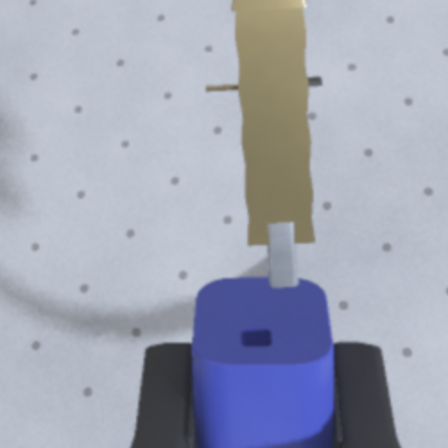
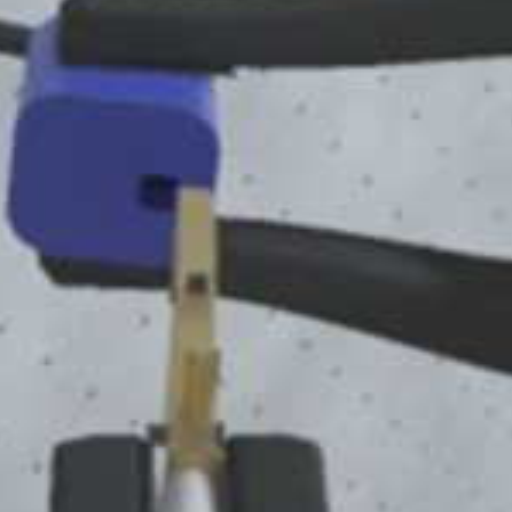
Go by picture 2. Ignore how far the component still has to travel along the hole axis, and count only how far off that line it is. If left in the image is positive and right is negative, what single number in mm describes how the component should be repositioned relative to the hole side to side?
+4 mm
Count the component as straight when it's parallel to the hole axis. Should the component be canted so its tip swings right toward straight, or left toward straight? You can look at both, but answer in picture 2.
Left
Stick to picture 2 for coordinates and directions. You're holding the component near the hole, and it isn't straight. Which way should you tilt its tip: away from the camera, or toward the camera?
away
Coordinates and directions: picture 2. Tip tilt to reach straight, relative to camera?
2° away from the camera.
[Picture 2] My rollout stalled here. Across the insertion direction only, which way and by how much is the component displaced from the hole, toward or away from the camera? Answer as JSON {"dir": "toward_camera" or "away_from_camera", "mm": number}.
{"dir": "toward_camera", "mm": 3}
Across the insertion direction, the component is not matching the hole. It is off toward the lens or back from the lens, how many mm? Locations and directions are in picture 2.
Toward the lens, 3 mm.
